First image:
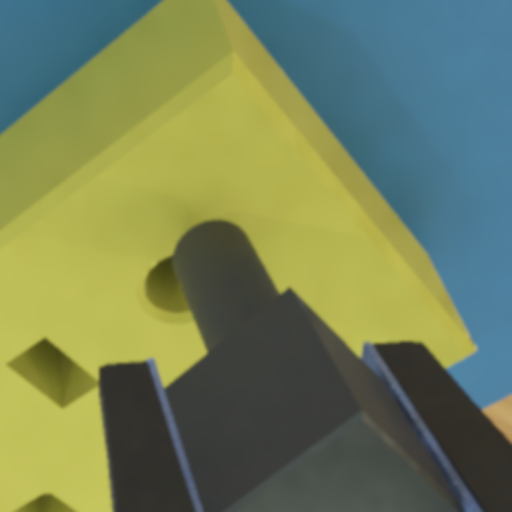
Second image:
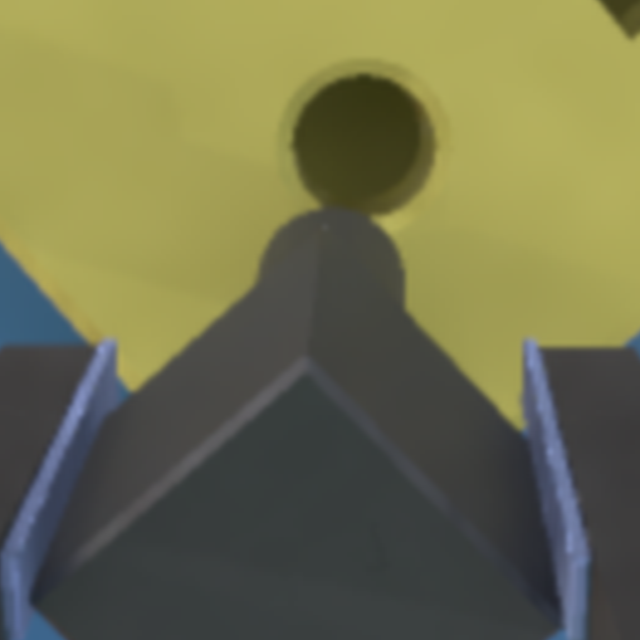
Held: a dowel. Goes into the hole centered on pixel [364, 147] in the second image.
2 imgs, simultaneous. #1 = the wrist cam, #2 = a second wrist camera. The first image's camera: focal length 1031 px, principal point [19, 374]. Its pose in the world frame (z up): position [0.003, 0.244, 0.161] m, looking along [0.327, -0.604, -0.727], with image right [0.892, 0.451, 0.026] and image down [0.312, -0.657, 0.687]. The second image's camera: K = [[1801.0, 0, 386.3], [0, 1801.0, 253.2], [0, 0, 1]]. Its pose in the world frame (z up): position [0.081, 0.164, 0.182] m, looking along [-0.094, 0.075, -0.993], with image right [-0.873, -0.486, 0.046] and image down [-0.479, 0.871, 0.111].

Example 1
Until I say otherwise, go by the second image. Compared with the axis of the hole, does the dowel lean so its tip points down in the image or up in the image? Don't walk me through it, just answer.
Up

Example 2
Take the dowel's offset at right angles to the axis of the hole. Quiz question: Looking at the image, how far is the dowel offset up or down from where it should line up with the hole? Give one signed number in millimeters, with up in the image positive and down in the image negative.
-9.9 mm

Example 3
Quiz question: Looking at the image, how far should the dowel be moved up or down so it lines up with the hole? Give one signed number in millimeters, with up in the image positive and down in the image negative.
+9.9 mm

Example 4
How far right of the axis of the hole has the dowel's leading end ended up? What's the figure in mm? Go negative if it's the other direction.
-2.8
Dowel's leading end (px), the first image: [211, 256]
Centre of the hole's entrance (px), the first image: [182, 288]
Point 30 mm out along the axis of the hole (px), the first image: [214, 430]
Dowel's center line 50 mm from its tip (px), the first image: [318, 479]
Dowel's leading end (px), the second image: [331, 278]
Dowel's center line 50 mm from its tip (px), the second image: [302, 558]
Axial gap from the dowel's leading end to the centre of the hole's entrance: 5.1 mm
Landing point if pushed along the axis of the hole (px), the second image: [330, 270]
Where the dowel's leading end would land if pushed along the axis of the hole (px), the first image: [206, 235]
